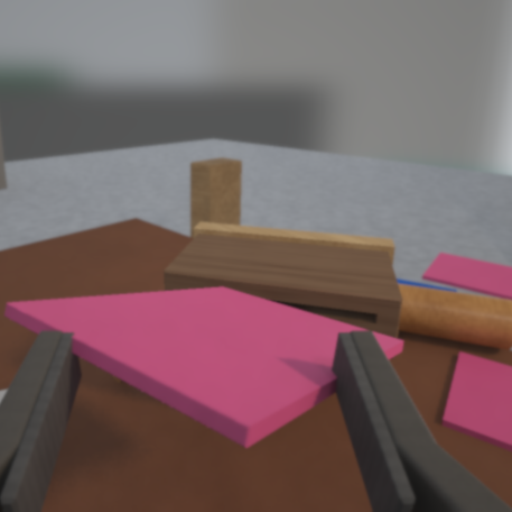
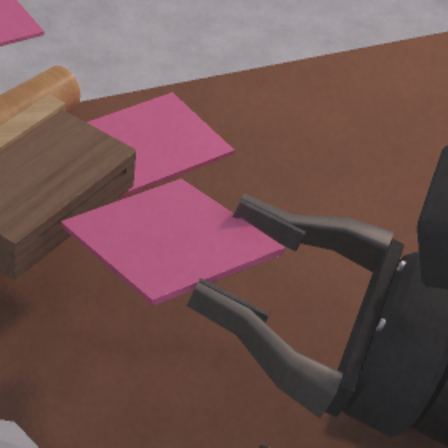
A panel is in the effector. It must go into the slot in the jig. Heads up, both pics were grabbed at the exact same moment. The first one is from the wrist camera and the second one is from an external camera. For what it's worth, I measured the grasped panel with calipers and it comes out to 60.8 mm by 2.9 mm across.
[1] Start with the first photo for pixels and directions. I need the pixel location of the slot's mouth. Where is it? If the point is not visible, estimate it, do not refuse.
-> [284, 306]
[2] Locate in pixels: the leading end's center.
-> [301, 314]
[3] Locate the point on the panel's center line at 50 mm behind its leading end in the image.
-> [206, 334]
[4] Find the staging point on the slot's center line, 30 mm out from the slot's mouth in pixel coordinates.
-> [273, 353]
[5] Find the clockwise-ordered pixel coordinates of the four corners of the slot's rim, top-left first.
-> [201, 290], [377, 313], [376, 323], [201, 300]
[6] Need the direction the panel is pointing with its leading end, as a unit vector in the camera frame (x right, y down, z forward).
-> [0.60, 0.10, 0.79]
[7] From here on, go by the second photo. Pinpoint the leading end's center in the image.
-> [122, 202]
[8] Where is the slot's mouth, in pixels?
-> [83, 203]
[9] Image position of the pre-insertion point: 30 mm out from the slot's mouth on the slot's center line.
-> [136, 234]
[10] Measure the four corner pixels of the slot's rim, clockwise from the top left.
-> [38, 235], [126, 167], [126, 173], [37, 242]
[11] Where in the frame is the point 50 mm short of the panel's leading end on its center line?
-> [179, 245]
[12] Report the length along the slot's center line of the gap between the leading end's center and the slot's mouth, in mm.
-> 16.5 mm
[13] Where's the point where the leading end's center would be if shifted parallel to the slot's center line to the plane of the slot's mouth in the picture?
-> [93, 185]
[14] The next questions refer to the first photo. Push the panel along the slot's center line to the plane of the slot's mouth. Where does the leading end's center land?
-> [304, 292]
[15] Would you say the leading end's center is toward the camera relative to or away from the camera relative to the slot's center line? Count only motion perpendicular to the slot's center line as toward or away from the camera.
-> toward
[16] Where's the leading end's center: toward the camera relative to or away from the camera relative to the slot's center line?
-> toward
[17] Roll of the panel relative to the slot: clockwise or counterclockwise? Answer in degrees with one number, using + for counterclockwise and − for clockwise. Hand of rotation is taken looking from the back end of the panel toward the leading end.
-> -2
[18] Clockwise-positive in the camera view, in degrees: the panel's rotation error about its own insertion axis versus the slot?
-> 2°
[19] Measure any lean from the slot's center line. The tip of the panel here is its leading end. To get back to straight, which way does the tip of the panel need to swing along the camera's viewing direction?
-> Toward the camera
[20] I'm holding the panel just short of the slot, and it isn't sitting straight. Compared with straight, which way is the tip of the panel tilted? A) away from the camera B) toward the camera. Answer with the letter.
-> A
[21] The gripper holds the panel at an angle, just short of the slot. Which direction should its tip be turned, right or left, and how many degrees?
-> Left, 24 degrees
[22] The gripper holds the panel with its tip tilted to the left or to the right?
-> The tip is tilted to the right.
